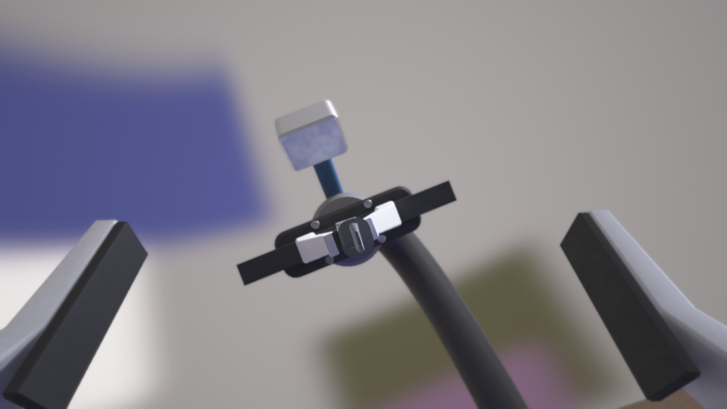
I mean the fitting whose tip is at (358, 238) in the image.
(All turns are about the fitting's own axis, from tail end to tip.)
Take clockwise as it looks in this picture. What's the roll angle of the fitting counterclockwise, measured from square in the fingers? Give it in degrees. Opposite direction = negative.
-4
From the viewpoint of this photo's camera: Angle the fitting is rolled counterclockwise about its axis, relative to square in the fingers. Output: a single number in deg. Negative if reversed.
-4
